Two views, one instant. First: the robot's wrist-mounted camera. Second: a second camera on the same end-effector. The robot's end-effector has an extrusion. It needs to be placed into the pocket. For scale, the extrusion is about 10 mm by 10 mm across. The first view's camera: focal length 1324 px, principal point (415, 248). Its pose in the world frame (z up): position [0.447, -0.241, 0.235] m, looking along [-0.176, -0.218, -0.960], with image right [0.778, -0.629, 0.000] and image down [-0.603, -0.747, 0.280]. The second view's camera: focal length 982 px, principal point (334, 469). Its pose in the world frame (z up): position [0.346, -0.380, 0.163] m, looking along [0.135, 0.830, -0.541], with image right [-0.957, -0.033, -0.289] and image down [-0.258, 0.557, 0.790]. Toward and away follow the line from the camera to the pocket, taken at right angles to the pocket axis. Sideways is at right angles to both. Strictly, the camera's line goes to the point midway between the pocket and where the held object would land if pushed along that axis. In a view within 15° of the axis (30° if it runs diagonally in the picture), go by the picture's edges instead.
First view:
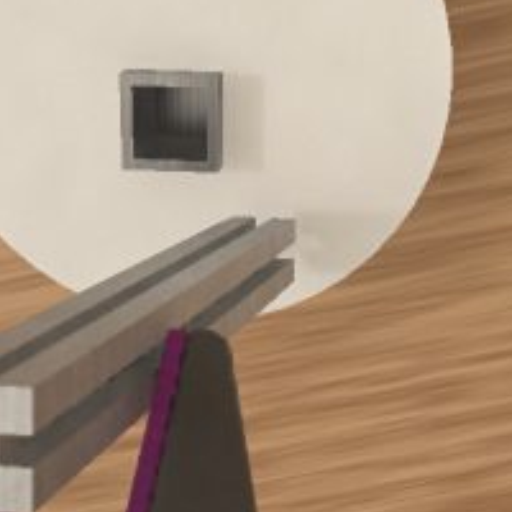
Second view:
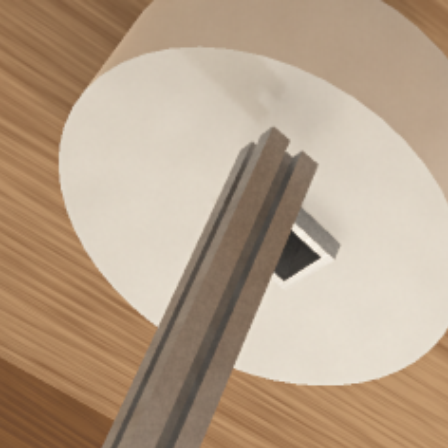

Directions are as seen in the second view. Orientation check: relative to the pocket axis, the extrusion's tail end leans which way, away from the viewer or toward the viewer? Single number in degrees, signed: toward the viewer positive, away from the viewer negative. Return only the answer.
-9

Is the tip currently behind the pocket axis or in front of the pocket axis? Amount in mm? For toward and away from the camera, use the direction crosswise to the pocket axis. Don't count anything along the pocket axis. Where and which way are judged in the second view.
23.0 mm in front

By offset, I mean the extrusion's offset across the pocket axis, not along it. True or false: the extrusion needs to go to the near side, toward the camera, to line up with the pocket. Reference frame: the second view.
False
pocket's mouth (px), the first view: (169, 123)
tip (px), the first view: (263, 248)
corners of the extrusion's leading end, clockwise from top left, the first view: (233, 215), (295, 219), (293, 281), (231, 278)
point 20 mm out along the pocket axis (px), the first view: (144, 150)
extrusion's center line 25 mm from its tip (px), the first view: (226, 273)
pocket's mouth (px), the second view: (280, 250)
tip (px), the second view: (279, 157)
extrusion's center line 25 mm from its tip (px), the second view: (227, 273)
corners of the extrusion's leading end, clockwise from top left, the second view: (240, 149), (273, 125), (318, 164), (284, 186)
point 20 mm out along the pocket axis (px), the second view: (245, 324)
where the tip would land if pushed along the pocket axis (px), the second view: (284, 146)
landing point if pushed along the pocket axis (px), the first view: (265, 243)

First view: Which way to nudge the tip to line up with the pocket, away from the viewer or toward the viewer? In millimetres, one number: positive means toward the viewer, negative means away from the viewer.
8.7
